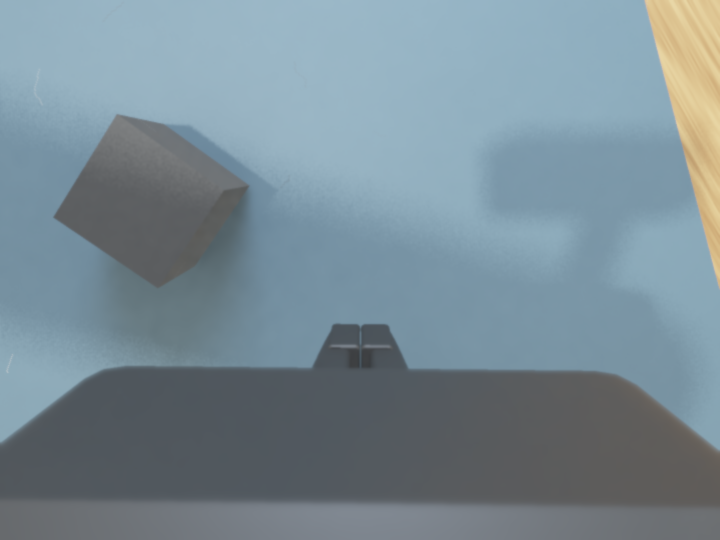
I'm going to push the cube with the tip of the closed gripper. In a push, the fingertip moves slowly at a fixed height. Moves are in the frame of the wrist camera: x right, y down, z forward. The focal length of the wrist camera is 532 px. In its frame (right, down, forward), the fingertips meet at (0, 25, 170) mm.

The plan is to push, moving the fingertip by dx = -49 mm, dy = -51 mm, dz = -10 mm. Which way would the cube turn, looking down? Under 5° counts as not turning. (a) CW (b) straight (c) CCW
c

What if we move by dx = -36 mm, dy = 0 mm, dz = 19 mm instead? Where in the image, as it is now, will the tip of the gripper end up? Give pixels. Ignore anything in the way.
(260, 340)

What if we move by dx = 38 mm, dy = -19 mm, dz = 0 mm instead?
(478, 290)
